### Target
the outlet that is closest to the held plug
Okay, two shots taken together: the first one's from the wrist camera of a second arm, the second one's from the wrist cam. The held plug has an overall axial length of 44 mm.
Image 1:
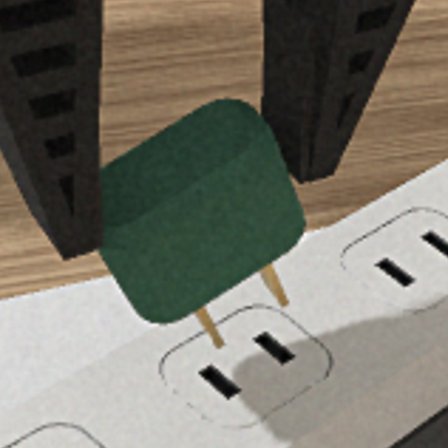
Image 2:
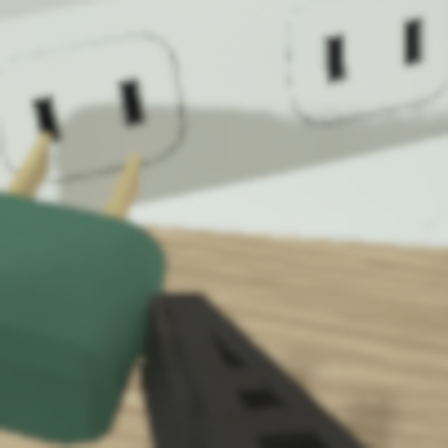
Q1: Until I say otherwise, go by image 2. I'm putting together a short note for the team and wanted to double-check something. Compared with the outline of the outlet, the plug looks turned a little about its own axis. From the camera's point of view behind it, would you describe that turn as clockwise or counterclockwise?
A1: Clockwise

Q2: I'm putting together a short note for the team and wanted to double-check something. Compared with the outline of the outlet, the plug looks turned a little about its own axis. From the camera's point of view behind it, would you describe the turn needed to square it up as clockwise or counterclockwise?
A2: Counterclockwise

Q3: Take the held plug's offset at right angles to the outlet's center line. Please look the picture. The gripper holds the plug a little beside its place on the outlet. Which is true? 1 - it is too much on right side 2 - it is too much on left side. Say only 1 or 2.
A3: 2

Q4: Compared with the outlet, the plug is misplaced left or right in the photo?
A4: Left

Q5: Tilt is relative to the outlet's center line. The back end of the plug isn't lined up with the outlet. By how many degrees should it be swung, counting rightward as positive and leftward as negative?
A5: +23°

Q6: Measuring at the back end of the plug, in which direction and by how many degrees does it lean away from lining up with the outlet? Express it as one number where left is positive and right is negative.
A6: +23°
